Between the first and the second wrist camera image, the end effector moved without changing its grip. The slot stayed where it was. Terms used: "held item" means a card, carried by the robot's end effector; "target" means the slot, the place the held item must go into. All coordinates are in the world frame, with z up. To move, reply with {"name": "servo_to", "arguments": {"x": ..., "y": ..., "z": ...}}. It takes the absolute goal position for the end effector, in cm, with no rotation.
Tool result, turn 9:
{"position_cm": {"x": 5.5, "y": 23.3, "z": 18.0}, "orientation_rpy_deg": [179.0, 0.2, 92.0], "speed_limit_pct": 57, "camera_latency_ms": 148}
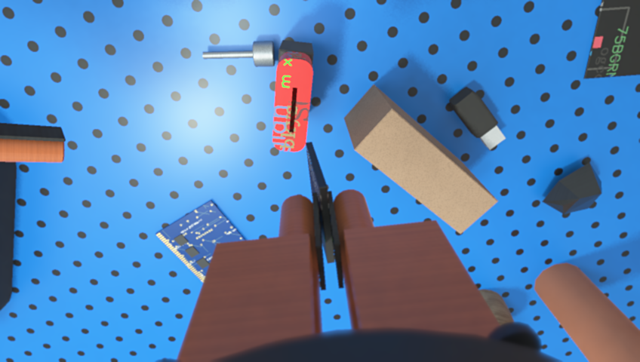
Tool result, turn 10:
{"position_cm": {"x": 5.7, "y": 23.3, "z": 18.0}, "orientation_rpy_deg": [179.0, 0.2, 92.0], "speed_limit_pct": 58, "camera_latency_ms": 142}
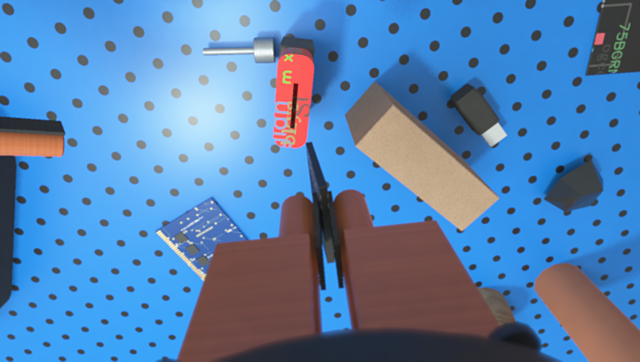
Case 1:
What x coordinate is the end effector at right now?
5.7 cm
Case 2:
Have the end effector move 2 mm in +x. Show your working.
Now at {"x": 5.7, "y": 23.3, "z": 18.0}
Move by {"x": 0.2, "y": 0.0, "z": 0.0}
x: 5.7 + 0.2 = 5.9
y: 23.3 + 0.0 = 23.3
z: 18.0 + 0.0 = 18.0
Answer: {"name": "servo_to", "arguments": {"x": 5.9, "y": 23.3, "z": 18.0}}
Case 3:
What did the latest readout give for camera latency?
142 ms
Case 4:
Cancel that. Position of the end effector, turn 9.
{"x": 5.5, "y": 23.3, "z": 18.0}
